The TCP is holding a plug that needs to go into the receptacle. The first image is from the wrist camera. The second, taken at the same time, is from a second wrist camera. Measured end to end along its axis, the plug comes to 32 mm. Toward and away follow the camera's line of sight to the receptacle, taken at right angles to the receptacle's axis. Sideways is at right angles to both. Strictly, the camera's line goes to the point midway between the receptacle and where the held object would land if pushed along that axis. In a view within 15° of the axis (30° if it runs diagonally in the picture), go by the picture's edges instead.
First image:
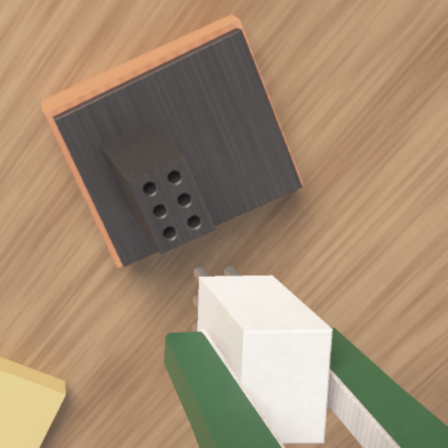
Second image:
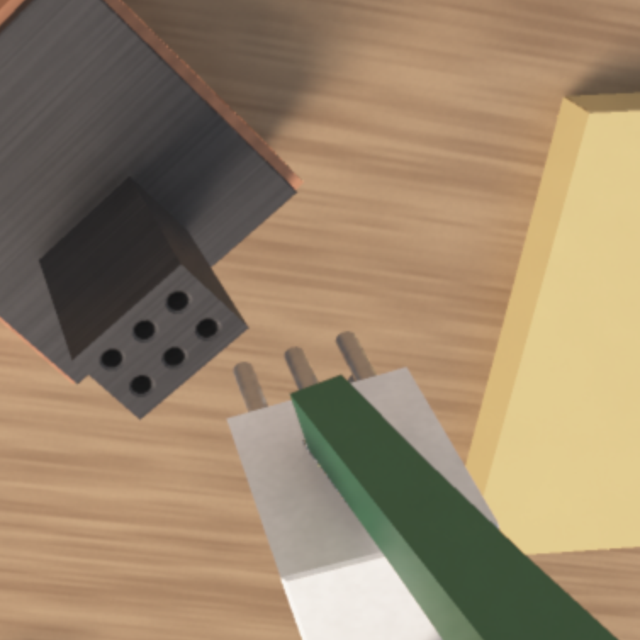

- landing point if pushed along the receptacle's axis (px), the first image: (181, 258)
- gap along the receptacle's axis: 19 mm
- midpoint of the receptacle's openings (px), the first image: (172, 205)

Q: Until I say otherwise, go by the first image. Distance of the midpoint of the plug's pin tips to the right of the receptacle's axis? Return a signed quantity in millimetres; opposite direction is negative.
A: 3

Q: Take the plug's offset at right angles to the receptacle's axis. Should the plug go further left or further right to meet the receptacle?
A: left

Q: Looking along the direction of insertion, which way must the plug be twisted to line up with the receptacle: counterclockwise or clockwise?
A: counterclockwise

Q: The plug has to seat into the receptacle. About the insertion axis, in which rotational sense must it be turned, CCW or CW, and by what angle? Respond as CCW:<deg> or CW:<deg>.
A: CCW:24.3
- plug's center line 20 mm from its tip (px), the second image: (358, 503)

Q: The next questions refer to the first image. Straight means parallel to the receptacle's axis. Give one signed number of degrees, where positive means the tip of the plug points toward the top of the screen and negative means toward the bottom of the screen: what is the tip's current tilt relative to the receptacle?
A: -4.8

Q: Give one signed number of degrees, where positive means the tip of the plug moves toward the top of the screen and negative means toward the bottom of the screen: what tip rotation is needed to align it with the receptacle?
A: 4.8
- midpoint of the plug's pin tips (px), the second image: (300, 375)
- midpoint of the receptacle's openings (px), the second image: (160, 344)

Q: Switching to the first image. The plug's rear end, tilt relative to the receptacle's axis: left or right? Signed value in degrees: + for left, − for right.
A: 3.0

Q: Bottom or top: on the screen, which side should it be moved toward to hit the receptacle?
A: top

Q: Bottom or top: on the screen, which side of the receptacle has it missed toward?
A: bottom
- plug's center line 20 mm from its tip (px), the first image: (253, 348)
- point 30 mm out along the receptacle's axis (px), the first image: (227, 267)
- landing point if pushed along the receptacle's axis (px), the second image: (247, 294)
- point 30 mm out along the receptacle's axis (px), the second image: (231, 493)
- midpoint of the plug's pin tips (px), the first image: (213, 300)

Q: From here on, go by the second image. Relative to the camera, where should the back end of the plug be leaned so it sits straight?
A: Toward the camera

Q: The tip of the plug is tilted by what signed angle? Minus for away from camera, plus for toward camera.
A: +2.0°

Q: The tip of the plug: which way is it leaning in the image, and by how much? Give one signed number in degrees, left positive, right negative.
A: -5.3°

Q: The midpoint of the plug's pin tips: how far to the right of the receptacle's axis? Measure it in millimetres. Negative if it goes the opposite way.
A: 11

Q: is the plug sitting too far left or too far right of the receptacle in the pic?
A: too far right
